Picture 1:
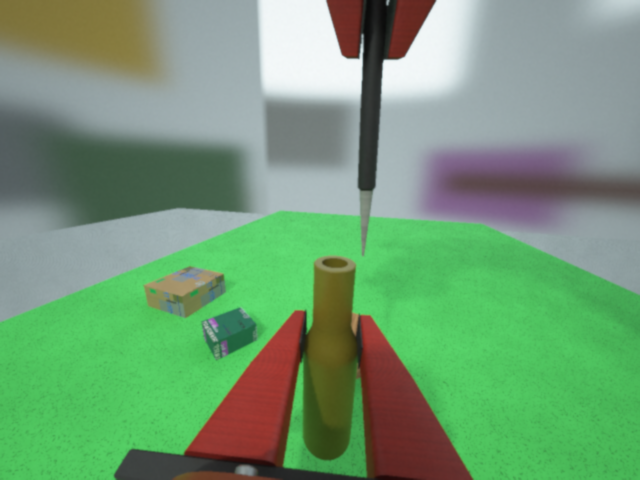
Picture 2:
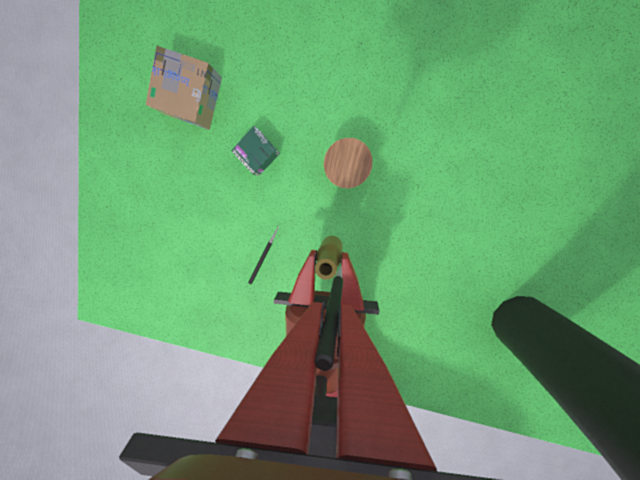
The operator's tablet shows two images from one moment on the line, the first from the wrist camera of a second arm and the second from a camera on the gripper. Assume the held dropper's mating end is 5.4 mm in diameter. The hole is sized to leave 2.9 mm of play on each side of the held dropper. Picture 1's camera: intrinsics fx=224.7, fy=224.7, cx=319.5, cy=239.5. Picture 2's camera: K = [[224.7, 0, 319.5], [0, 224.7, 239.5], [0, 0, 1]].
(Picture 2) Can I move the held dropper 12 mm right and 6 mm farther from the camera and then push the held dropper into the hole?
No. That move goes the wrong way. Tilt the held dropper's rear end 2 deg right and 5 deg closer to the camera, pivoting on its tip. Move the held dropper 12 mm left and 6 mm farther from the camera. Then guide it straight in.
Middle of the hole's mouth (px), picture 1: (334, 262)
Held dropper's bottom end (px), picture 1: (363, 256)
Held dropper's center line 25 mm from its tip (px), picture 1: (365, 199)
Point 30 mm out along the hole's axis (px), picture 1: (338, 191)
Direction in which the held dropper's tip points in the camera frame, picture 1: [0.02, 0.93, 0.36]
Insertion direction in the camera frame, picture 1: [-0.03, 0.96, 0.29]
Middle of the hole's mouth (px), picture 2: (325, 269)
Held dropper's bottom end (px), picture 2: (341, 265)
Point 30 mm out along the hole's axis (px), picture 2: (322, 281)
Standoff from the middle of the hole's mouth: 2 mm
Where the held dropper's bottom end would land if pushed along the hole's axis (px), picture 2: (341, 265)
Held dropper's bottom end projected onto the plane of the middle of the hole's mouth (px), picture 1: (362, 260)
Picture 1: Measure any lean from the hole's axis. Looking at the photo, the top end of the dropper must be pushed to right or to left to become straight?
right
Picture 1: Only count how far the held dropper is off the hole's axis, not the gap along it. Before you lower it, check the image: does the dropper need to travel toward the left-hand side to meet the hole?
Yes
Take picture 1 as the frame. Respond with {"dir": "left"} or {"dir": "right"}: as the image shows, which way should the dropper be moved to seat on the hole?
{"dir": "left"}
